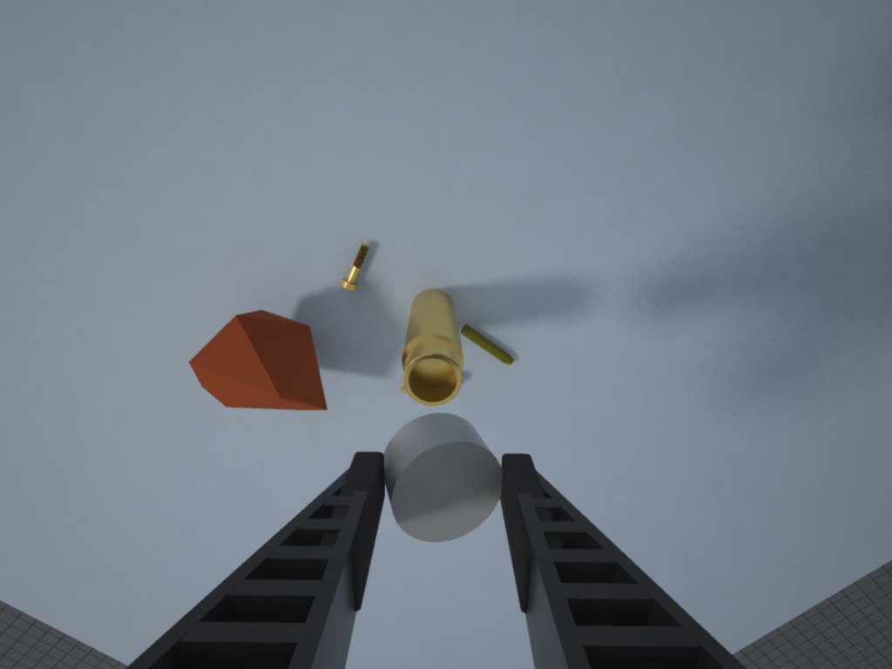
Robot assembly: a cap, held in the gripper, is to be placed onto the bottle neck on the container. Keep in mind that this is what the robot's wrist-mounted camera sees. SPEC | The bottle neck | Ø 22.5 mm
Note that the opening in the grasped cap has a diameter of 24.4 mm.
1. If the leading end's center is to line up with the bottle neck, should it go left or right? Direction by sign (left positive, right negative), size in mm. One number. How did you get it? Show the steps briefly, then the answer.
Leading end at (433, 459), bottle neck at (432, 380)
Gap along the axis ≈ 44.9 mm
Pushed straight on, it lands at (433, 387)
Its miss has a component of 0.6 px right
Scale that way ≈ 2.61 px/mm
Offset = 0.6 / 2.61 = 0.2 mm
=> 0.2

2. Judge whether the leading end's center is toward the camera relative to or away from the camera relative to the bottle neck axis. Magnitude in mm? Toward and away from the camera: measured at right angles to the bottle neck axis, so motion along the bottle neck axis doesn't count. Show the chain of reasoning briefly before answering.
Leading end at (433, 459), bottle neck at (432, 380)
Gap along the axis ≈ 44.9 mm
Pushed straight on, it lands at (433, 387)
Its miss has a component of 6.6 px away from the camera
Scale that way ≈ 2.36 px/mm
Offset = 6.6 / 2.36 = 2.8 mm
=> Away, 2.8 mm

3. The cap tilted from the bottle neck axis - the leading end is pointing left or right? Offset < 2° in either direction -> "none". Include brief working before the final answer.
Leading end at (433, 459)
10 mm back along its center line: (443, 480)
If it were straight, that would be at (433, 482)
The difference has a component of 10.0 px right
At about 3.8 px/mm, that's 10.0 / 3.8 = 2.6 mm
Its back end leans asin(2.6 / 10) = 15° that way, so its leading end points left
=> Left
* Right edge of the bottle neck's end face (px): (460, 380)
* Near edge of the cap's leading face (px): (432, 412)
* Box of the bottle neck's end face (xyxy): [404, 354, 460, 405]
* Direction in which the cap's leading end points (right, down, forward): [-0.29, -0.29, 0.91]
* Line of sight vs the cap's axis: 37°
